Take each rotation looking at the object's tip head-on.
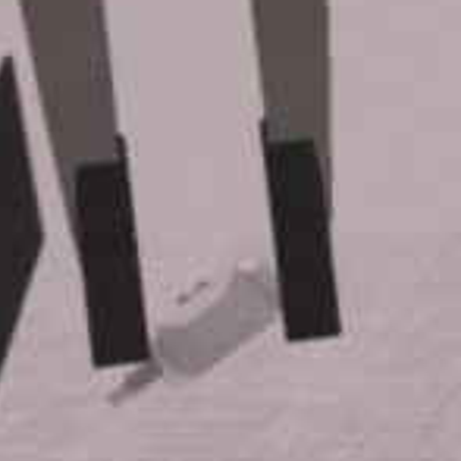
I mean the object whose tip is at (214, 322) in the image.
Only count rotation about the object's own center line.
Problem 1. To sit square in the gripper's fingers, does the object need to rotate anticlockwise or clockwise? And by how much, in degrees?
Clockwise, 30 degrees
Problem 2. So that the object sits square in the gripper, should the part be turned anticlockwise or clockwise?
Clockwise
